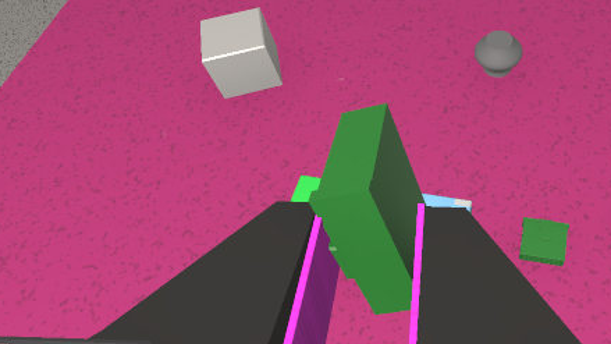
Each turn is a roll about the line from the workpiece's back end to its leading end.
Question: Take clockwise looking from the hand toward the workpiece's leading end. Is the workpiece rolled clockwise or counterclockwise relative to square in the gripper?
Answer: Counterclockwise
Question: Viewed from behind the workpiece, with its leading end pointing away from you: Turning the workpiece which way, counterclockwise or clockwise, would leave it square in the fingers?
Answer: Clockwise
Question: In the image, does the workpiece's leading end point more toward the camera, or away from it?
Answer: Away
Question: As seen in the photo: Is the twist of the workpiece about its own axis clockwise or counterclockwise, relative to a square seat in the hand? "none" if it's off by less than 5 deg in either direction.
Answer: Counterclockwise
